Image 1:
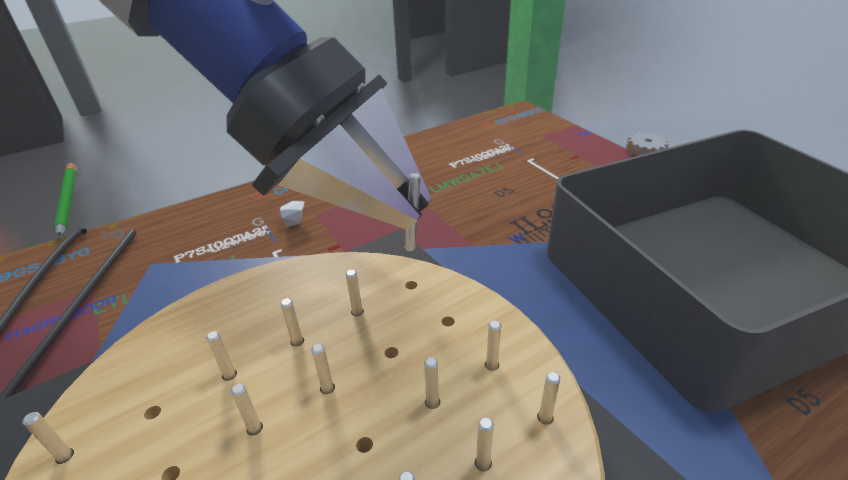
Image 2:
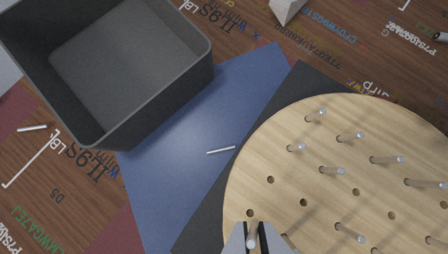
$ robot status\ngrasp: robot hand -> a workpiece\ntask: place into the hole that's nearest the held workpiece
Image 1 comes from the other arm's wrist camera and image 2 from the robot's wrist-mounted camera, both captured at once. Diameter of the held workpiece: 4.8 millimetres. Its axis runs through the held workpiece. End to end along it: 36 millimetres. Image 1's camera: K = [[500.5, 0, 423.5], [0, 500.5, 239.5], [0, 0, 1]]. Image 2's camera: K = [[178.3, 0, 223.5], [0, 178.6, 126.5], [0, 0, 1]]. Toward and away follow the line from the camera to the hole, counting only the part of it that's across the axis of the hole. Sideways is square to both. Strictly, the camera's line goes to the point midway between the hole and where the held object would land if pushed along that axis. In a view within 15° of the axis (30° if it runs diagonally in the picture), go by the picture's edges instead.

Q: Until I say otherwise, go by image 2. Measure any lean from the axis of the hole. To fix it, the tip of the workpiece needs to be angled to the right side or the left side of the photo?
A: It needs to be angled to the left side.
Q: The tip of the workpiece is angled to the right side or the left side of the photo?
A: It is angled to the right side.
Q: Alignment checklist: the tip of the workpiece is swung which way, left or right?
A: right
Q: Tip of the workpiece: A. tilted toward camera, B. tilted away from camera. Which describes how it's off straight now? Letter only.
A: B
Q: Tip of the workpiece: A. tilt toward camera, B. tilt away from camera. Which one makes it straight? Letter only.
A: A
